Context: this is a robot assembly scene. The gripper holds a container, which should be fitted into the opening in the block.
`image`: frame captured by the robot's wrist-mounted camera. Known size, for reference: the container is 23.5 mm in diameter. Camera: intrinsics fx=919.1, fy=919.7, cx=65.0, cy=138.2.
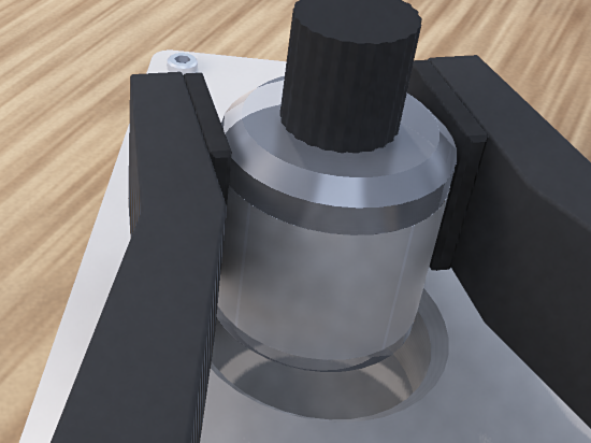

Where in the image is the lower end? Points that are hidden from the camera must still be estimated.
x=306, y=306

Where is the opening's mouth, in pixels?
x=312, y=316

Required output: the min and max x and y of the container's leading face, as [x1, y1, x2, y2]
[223, 251, 392, 370]

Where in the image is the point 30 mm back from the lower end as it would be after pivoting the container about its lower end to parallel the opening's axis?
x=345, y=90

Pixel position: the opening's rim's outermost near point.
x=297, y=404

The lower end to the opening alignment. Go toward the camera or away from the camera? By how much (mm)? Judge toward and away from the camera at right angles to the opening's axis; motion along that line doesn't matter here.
toward, 1.2 mm

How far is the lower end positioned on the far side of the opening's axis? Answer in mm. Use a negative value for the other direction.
1.2

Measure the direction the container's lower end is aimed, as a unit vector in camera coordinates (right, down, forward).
[0.03, 0.82, 0.57]

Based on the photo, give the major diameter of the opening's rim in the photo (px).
240 px

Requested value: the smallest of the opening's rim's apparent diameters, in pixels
162 px

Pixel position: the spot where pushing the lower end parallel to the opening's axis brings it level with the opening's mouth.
x=306, y=307

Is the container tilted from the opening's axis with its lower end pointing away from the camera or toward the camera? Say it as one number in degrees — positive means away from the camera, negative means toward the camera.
0
